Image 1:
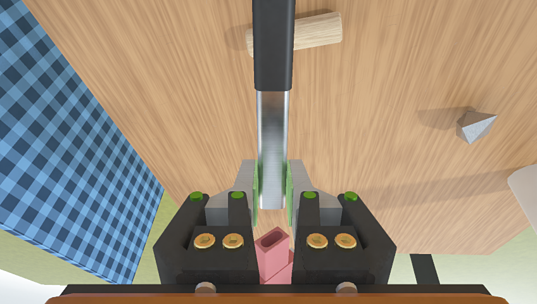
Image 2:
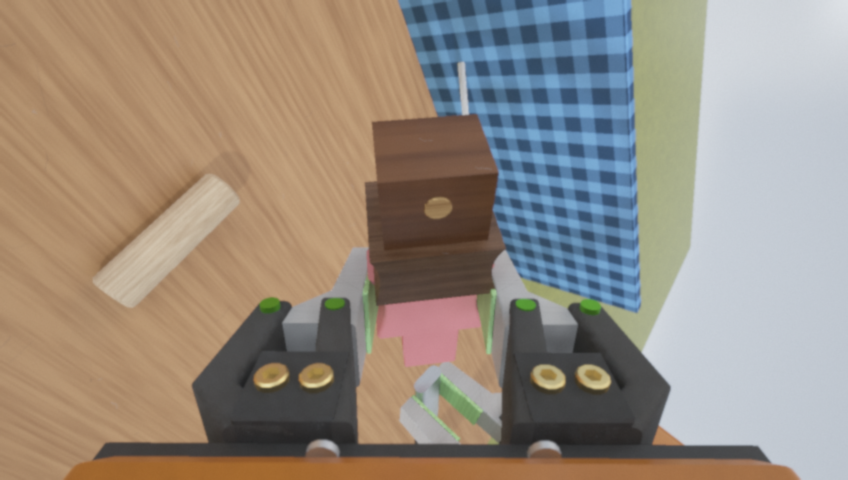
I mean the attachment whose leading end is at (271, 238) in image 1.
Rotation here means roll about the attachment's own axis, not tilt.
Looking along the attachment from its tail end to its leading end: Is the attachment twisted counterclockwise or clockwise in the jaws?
Counterclockwise
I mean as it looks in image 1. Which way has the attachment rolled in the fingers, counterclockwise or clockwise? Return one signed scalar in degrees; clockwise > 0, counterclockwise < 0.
+8
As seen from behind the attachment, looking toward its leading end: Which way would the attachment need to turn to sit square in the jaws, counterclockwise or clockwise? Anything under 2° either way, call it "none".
Clockwise
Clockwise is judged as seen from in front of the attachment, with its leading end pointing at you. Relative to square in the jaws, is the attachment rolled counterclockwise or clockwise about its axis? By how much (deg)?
8° clockwise
